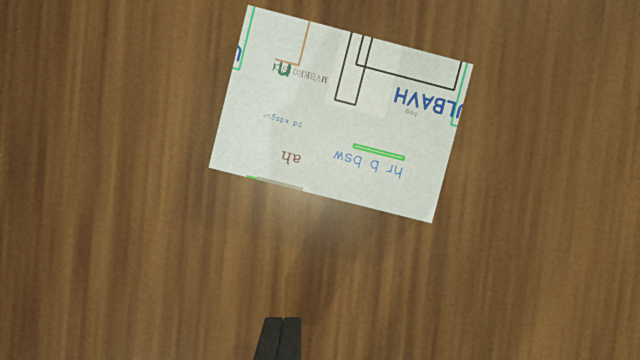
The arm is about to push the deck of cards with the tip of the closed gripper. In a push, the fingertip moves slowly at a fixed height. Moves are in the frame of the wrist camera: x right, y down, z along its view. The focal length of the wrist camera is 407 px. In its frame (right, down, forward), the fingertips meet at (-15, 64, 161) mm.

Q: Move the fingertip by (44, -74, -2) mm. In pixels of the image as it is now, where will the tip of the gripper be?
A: (394, 155)

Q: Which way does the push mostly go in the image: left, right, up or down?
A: up

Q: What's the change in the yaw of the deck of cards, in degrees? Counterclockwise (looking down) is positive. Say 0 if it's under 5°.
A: 32

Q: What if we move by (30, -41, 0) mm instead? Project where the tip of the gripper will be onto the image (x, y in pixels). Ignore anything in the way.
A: (359, 237)
